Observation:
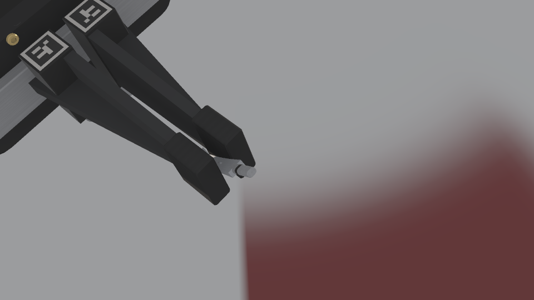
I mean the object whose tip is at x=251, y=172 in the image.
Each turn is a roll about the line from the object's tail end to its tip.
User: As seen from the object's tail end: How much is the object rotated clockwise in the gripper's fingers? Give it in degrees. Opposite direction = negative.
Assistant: 0.0
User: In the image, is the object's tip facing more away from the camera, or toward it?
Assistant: Toward
